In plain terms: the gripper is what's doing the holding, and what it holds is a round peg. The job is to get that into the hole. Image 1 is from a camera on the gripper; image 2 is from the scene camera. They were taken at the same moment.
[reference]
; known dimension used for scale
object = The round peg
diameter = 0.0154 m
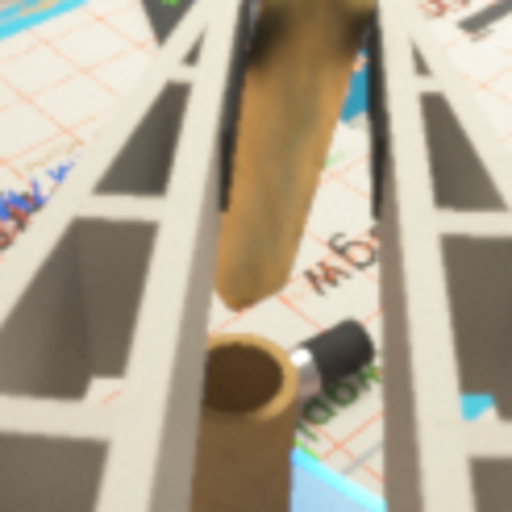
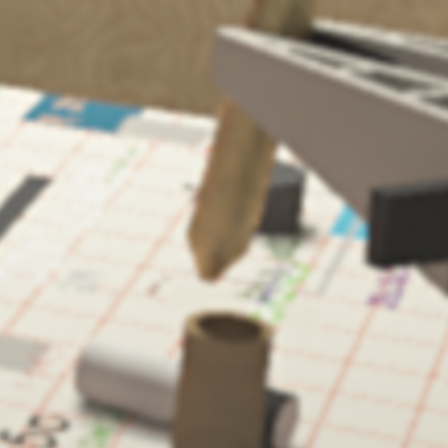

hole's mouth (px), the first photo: (236, 377)
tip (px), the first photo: (234, 303)
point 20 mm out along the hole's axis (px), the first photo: (236, 293)
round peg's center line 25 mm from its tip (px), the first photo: (264, 195)
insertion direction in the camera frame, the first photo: [-0.04, 0.81, 0.59]
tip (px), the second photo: (206, 281)
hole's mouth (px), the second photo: (229, 326)
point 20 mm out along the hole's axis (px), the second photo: (238, 245)
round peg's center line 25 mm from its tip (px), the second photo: (235, 179)
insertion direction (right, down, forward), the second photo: [-0.06, 0.92, 0.39]
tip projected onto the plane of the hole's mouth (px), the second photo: (203, 311)
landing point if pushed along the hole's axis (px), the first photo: (235, 334)

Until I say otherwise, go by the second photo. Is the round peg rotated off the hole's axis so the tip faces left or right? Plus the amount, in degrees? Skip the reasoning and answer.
9° left

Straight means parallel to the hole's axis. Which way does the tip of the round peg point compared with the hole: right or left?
Left

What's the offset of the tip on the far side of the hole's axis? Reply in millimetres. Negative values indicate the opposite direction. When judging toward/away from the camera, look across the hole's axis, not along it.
8

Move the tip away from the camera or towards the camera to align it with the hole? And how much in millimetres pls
8 mm towards

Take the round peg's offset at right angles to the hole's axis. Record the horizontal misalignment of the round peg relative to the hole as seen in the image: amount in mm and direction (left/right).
6 mm left

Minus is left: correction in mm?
6 mm

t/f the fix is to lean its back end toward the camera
true

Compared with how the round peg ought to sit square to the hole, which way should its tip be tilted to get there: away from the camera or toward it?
Away from the camera

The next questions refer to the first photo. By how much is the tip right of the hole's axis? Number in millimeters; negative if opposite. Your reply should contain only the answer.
0
